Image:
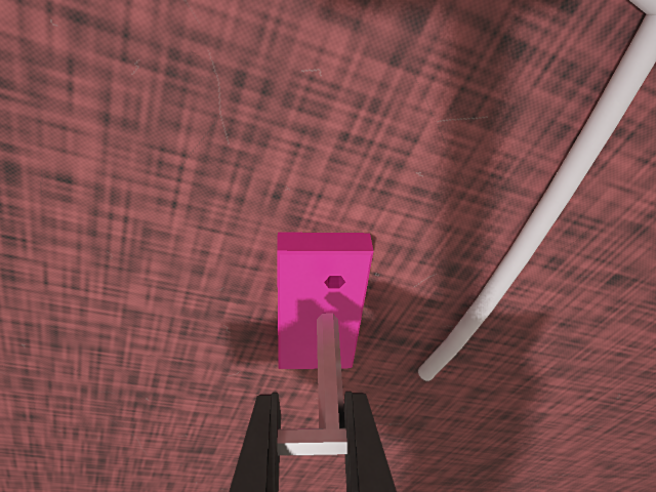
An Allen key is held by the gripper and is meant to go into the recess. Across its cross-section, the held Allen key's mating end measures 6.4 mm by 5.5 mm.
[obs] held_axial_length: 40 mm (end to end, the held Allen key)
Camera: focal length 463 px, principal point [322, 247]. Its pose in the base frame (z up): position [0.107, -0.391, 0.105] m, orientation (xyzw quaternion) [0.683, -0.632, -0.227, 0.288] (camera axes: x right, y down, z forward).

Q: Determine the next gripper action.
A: Twist the Allen key 3° clockwise, as seen from its tail end. Shift the Allen key 3 mm right and 4 mm towards the camera. Then guide it straight in.
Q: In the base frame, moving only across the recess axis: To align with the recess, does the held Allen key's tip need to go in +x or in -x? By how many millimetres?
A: 5 mm +x
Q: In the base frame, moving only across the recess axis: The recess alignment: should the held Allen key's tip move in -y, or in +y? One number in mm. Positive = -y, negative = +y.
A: +2
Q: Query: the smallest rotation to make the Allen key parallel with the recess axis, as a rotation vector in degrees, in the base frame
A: [2, 0, 0]
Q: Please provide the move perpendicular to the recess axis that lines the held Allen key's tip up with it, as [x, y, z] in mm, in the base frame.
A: [4.8, -2.4, 0.0]
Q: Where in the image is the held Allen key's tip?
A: [327, 318]
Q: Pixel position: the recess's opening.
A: [334, 282]
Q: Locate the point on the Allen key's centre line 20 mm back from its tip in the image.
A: [329, 377]
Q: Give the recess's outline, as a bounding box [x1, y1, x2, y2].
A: [324, 275, 345, 288]
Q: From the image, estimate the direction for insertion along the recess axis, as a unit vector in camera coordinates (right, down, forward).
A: [-0.05, -0.68, 0.73]
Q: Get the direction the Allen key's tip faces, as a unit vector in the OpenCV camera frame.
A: [-0.03, -0.68, 0.74]
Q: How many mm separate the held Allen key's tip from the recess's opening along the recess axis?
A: 10 mm
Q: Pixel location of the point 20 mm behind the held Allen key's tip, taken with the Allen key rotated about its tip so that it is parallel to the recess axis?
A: [332, 377]
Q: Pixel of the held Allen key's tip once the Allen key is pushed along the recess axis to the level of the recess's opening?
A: [325, 292]
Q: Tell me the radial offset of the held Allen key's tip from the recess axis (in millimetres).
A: 5
